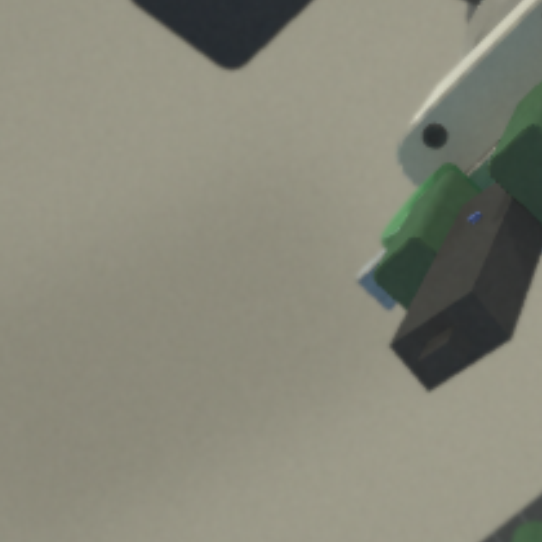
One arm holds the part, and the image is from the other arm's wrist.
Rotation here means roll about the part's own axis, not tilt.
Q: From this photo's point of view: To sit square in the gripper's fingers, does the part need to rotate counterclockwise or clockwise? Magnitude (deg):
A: 8 deg counterclockwise

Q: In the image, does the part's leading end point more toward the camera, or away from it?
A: toward
